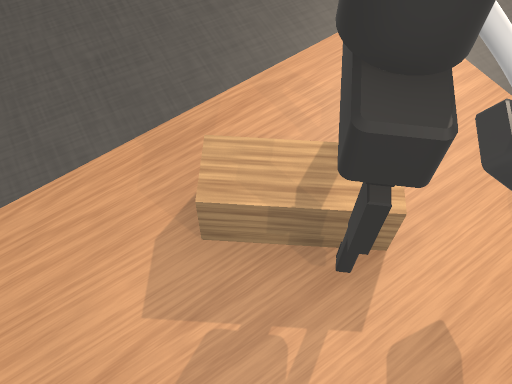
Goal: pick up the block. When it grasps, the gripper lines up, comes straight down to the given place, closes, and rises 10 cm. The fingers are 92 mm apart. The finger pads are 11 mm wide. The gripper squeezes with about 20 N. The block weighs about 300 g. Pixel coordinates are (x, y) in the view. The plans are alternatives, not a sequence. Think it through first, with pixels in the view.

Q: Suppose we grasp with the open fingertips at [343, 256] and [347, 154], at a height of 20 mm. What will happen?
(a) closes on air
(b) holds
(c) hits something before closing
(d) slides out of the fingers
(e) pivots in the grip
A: Way in: clear.
The fingers overlap it by 39 mm from their tips.
Width at the pads: 58 mm
Once gripped, the pads press on it head-on.
Weight: about 300 g
Center of mass: [297, 194], 38 mm horizontally from the middle of where it's gripped
The pads can hold that.
Answer: b

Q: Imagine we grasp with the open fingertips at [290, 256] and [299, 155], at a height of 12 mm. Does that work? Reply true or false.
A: Way in: clear.
The fingers overlap it by 47 mm from their tips.
Width at the pads: 57 mm
Once gripped, the pads press on it head-on.
Weight: about 300 g
Center of mass: [297, 194], 2 mm horizontally from the middle of where it's gripped
The pads can hold that.
Answer: true

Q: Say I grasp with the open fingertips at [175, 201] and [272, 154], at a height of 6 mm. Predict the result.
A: Way in: clear.
The fingers overlap it by 53 mm from their tips.
They meet a corner or a slope.
That's too steep for friction to hold.
Answer: It slips out as the fingers close.

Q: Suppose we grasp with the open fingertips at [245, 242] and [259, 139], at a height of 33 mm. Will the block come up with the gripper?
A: Way in: clear.
The fingers overlap it by 27 mm from their tips.
Width at the pads: 57 mm
Once gripped, the pads press on it head-on.
Weight: about 300 g
Center of mass: [297, 194], 34 mm horizontally from the middle of where it's gripped
The pads can hold that.
Answer: Yes

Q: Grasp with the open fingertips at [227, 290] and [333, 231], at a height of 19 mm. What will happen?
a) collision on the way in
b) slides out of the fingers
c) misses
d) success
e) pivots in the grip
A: Way in: a finger hits the block at [339, 198].
Answer: a

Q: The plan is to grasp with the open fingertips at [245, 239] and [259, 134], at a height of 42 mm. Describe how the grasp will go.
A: Way in: clear.
The fingers overlap it by 18 mm from their tips.
Width at the pads: 57 mm
Once gripped, the pads press on it head-on.
Weight: about 300 g
Center of mass: [297, 194], 34 mm horizontally from the middle of where it's gripped
The pads can hold that.
Answer: It's held firmly, and lifts cleanly.
